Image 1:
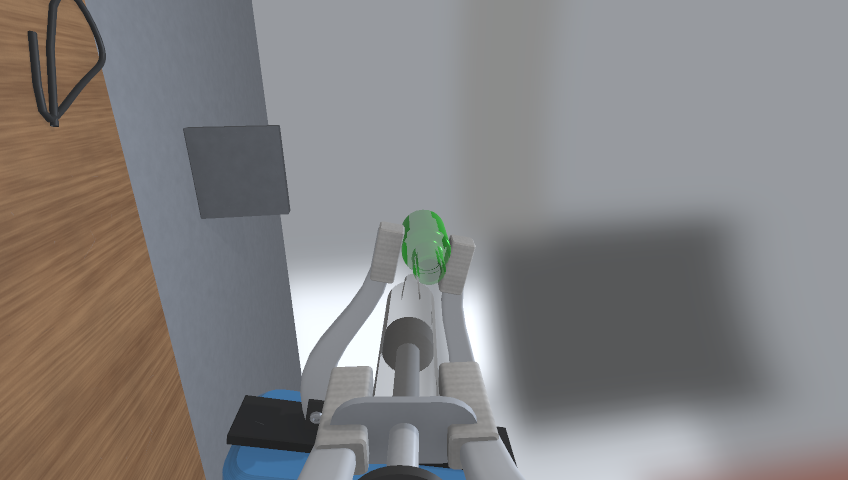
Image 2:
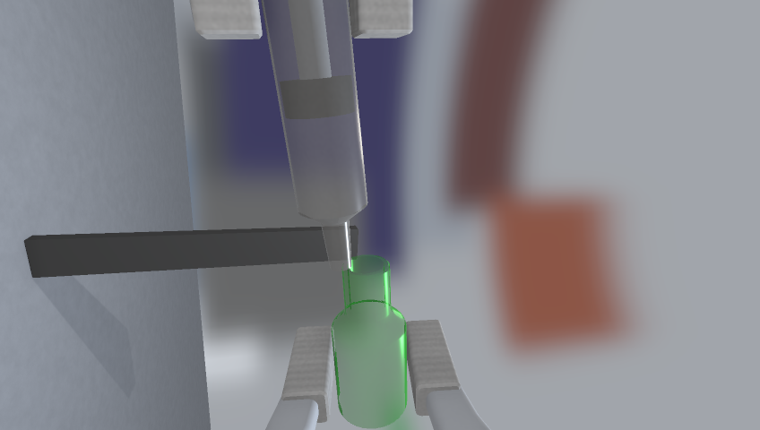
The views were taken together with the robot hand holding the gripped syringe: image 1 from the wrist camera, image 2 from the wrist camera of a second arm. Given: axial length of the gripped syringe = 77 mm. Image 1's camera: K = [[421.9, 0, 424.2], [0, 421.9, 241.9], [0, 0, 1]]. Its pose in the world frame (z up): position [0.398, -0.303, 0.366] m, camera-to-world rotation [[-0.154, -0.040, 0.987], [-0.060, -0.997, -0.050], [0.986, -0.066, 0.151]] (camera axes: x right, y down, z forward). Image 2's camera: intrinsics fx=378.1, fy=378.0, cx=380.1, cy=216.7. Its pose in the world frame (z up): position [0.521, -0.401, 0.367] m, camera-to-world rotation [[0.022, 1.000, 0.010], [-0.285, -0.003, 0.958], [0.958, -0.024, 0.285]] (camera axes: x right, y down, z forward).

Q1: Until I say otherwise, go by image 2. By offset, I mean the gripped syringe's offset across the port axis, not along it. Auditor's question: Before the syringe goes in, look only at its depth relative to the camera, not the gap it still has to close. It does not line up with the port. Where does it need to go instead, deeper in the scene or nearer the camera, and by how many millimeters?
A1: Deeper in the scene, 3.4 mm

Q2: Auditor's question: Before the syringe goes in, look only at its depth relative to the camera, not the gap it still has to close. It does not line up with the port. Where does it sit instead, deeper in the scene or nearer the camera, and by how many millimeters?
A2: Nearer the camera, 3.4 mm

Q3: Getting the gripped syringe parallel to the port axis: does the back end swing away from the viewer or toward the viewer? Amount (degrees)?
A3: away, 2 degrees

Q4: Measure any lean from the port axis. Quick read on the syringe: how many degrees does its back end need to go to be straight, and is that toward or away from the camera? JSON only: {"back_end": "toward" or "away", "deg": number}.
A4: {"back_end": "away", "deg": 2}

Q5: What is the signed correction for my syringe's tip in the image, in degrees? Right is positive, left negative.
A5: -3°

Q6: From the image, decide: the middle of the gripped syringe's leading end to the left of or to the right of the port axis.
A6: left

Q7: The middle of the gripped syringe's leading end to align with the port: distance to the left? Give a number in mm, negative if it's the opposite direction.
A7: -5.3

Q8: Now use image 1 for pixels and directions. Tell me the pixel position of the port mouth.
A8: (429, 270)

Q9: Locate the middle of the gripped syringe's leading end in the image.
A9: (411, 280)

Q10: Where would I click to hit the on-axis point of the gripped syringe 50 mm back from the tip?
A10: (406, 390)

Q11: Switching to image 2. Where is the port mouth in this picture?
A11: (365, 264)

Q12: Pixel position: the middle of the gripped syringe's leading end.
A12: (341, 265)

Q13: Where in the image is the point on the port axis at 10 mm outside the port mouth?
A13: (363, 222)

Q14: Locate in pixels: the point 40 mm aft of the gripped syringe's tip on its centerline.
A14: (313, 61)

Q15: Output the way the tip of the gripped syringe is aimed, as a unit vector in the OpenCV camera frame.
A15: [0.08, 0.92, 0.38]

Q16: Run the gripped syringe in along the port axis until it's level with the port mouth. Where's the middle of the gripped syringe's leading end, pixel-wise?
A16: (341, 273)

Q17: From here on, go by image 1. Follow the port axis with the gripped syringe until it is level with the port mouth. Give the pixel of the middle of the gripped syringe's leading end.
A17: (411, 277)
